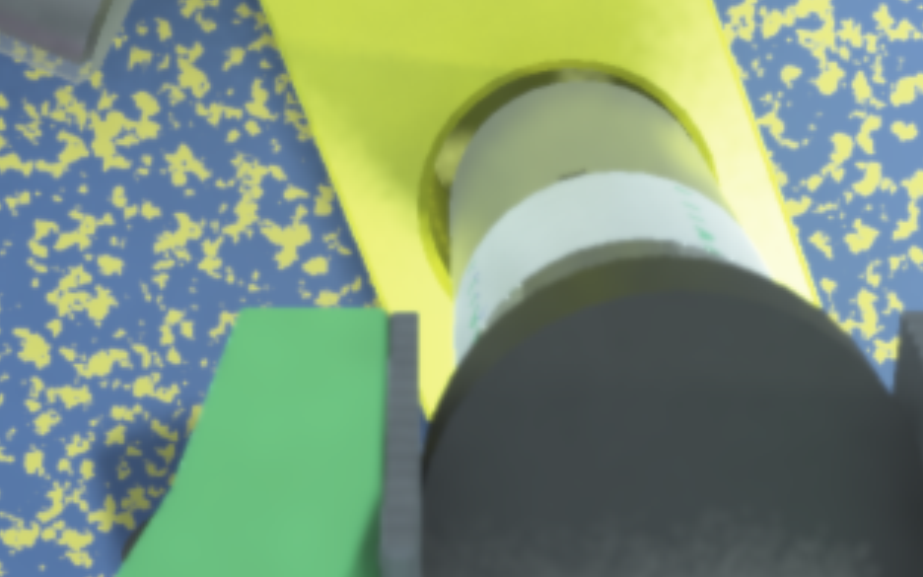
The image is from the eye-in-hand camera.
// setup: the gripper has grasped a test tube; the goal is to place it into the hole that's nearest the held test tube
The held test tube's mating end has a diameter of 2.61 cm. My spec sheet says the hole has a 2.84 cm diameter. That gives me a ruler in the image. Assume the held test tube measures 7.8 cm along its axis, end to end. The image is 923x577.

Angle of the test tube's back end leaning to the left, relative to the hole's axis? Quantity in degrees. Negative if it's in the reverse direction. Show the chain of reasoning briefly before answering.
Tip at (579, 206)
50 mm back along its center line: (629, 378)
If it were straight, that would be at (629, 378)
The difference has a component of 0.3 px to the left
At about 13.35 px/mm, that's 0.3 / 13.35 = 0.0 mm
Its back end leans asin(0.0 / 50) = 0° that way
Final answer: 0
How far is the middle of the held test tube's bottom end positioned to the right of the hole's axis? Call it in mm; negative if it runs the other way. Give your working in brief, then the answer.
Tip at (579, 206), hole at (569, 208)
Gap along the axis ≈ 0.2 mm
Pushed straight in, it lands at (579, 206)
Its miss has a component of 10.6 px to the right
Scale that way ≈ 9.95 px/mm
Offset = 10.6 / 9.95 = 1.1 mm
Final answer: 1.1
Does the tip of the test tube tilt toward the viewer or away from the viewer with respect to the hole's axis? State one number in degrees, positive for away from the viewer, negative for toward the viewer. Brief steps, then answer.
If it were straight, the test tube would be seen about 16° from end-on
It's seen about 16° from end-on
Its back end leans 16 - 16 = 0°
Final answer: 0
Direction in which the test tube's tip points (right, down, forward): [0.00, -0.19, 0.98]
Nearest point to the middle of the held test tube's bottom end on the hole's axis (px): (569, 209)
